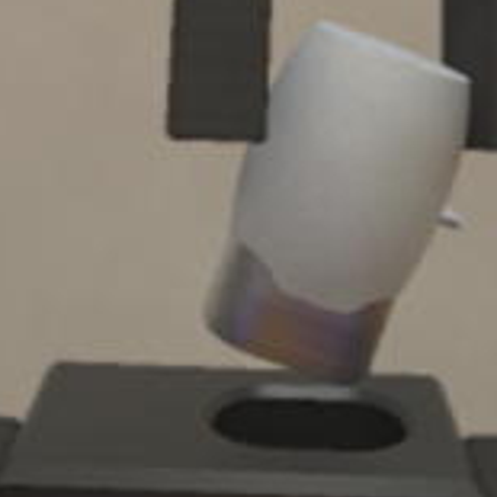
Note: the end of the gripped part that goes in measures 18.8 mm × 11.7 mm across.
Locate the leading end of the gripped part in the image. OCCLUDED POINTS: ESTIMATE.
[282, 344]

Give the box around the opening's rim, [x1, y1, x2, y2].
[213, 388, 406, 447]

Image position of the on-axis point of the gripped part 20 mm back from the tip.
[350, 164]

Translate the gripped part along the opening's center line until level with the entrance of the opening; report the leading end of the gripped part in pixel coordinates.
[279, 417]

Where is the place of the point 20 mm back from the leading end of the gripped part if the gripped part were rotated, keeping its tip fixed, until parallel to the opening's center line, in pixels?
[289, 152]

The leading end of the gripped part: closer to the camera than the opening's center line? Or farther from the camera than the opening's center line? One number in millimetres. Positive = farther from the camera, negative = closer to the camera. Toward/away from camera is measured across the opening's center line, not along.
-0.6

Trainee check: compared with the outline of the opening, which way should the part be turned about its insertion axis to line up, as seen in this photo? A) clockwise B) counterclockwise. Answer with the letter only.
A

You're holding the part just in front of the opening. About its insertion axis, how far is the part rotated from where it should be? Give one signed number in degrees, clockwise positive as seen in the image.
-6°

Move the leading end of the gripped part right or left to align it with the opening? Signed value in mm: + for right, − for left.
3.1

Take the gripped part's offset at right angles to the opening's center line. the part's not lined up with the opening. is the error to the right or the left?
to the left

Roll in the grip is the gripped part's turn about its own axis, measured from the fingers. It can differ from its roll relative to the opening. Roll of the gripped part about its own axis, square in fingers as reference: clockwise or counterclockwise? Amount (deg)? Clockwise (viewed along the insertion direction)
0°

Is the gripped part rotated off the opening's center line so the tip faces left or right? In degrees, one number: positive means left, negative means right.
19

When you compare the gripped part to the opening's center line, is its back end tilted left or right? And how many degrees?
19° right

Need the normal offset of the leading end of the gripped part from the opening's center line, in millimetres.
3.2
